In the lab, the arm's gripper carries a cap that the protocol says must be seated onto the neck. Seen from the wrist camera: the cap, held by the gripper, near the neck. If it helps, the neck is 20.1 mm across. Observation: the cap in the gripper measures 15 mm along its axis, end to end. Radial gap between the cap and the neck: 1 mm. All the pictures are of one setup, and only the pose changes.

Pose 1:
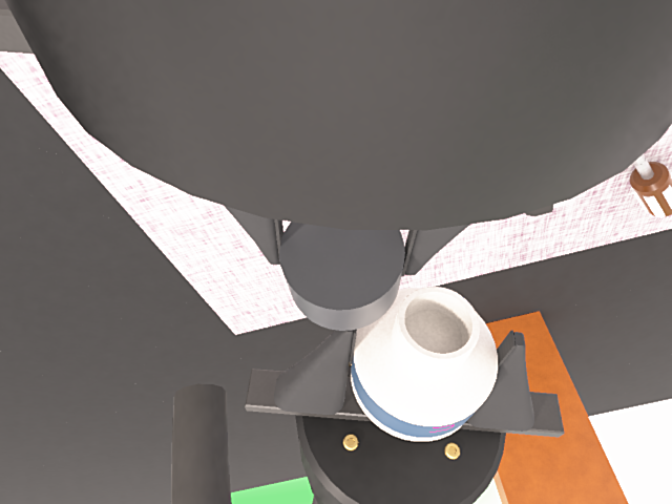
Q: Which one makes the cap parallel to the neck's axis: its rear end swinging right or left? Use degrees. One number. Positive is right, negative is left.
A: 2
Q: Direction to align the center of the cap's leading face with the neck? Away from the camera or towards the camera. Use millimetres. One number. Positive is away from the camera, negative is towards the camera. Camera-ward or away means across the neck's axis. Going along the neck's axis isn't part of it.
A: -0.8
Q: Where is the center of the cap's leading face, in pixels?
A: (344, 276)
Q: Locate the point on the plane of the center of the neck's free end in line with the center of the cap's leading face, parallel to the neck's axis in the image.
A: (342, 293)

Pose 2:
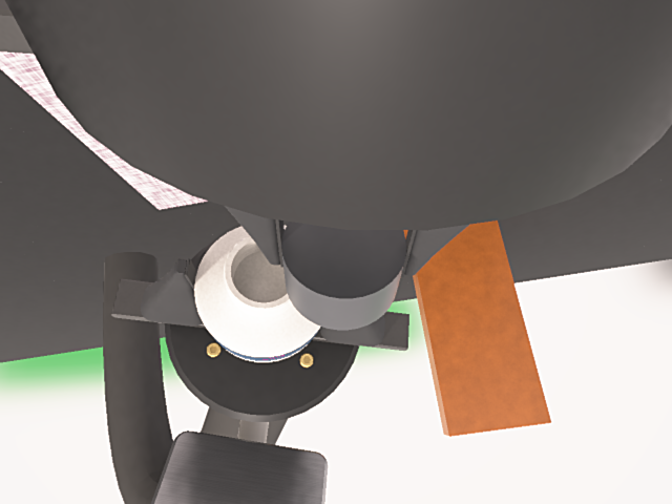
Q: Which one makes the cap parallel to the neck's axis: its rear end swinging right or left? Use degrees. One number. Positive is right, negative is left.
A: 5
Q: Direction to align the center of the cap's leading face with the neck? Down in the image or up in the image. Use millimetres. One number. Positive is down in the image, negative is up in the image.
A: -3.8
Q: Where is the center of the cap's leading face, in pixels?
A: (341, 279)
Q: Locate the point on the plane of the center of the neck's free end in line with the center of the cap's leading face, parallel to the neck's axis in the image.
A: (337, 287)

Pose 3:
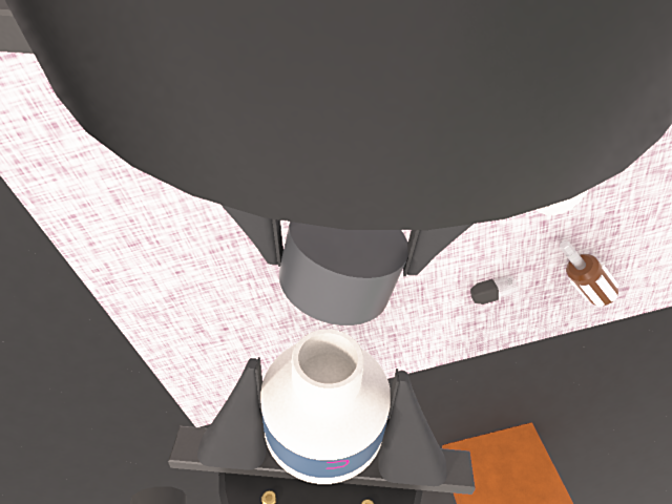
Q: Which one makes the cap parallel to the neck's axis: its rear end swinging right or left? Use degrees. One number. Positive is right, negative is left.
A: -10
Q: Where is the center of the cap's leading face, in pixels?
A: (334, 282)
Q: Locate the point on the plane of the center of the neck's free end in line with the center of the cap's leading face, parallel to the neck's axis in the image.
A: (329, 357)

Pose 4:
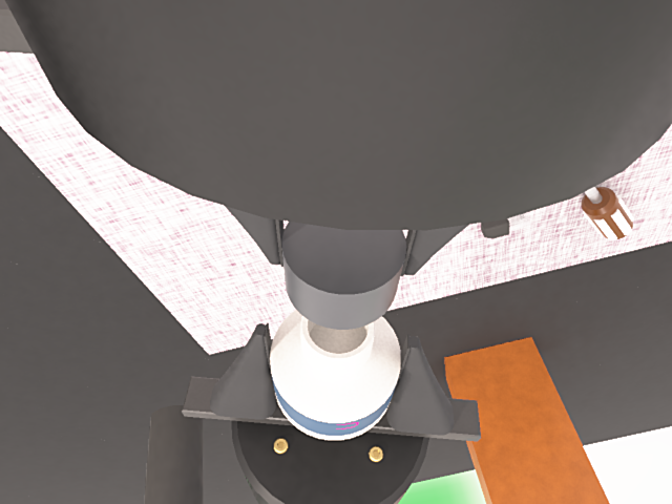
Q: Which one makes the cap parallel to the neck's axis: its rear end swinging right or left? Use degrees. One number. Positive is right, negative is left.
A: 0
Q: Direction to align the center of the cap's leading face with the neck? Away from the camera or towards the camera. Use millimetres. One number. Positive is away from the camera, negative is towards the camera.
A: -0.7
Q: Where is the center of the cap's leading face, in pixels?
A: (341, 280)
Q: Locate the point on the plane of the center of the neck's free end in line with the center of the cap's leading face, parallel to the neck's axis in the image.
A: (337, 322)
